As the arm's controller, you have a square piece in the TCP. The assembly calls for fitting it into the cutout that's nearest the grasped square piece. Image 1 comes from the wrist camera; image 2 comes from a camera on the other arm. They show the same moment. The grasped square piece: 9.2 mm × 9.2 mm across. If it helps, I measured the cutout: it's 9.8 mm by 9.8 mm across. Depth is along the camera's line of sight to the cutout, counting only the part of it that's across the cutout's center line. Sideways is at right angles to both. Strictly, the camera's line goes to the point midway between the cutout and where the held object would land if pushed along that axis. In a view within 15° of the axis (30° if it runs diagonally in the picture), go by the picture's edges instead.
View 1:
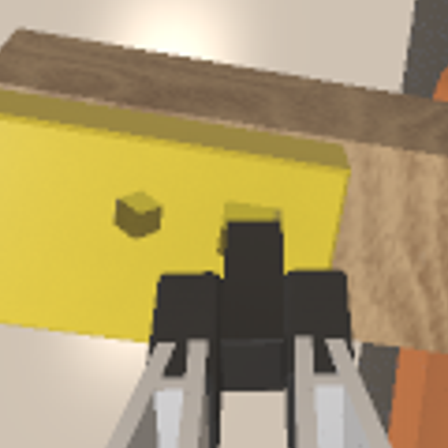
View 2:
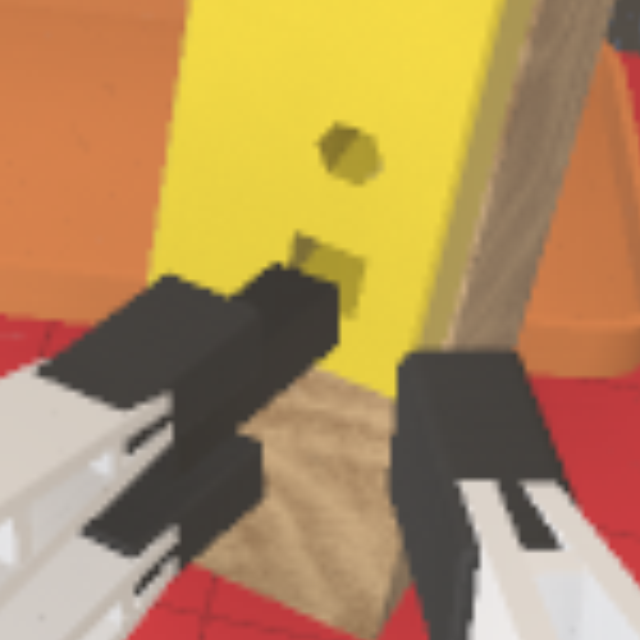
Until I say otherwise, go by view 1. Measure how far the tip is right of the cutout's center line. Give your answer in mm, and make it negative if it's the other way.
1

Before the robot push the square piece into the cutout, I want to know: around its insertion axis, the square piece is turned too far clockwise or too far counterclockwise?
Too far counterclockwise

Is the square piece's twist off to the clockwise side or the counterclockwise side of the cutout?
counterclockwise

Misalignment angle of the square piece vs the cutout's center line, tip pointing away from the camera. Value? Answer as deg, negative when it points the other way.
-11

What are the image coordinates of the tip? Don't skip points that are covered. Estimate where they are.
(255, 242)

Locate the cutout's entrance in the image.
(249, 232)

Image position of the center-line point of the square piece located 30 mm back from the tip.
(253, 352)

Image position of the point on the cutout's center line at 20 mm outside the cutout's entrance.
(252, 277)

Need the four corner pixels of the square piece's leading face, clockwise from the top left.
(229, 221), (280, 220), (281, 263), (231, 264)

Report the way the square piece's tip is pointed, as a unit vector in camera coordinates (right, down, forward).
[-0.05, -0.52, 0.86]

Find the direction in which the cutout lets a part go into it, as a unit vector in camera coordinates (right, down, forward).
[-0.09, -0.34, 0.93]

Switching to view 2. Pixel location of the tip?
(308, 302)

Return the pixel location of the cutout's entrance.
(324, 276)

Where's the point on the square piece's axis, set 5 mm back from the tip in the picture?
(285, 321)

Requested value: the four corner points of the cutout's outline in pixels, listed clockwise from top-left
(294, 231), (367, 260), (353, 320), (282, 291)

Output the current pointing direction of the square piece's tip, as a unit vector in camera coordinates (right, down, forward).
[0.63, -0.45, 0.63]

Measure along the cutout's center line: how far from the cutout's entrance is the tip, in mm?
5 mm

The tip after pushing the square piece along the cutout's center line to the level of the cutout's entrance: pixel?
(323, 281)

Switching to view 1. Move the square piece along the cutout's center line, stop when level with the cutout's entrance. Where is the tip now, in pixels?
(254, 232)
